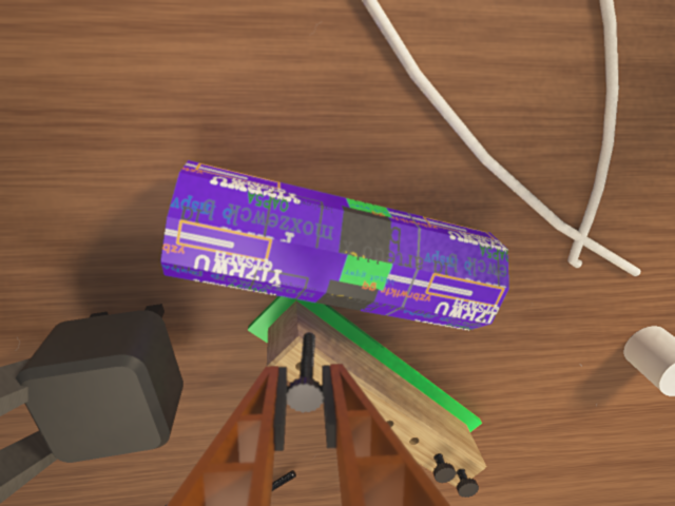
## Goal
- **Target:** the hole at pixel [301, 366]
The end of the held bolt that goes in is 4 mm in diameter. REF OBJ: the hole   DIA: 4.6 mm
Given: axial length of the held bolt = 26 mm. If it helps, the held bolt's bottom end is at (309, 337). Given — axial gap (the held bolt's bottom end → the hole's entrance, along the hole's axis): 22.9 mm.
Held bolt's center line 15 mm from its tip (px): (306, 370)
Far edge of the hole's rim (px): (301, 371)
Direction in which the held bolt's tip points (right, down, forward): [-0.01, -0.44, 0.90]
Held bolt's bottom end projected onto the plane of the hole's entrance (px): (305, 297)
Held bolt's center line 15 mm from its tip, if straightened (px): (312, 369)

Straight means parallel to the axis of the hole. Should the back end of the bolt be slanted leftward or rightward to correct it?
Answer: It should be slanted rightward.

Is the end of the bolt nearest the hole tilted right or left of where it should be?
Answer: right

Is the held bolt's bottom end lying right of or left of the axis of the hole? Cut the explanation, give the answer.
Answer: Right

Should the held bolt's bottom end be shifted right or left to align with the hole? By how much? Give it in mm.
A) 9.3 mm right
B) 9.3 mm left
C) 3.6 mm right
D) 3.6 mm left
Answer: D

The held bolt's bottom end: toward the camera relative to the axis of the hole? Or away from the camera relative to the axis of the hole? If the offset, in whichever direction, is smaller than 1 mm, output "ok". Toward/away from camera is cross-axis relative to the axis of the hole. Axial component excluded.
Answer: Toward

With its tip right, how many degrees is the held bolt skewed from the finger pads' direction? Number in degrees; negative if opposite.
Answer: 4

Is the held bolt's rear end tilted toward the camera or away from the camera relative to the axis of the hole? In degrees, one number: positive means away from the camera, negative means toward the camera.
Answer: 0
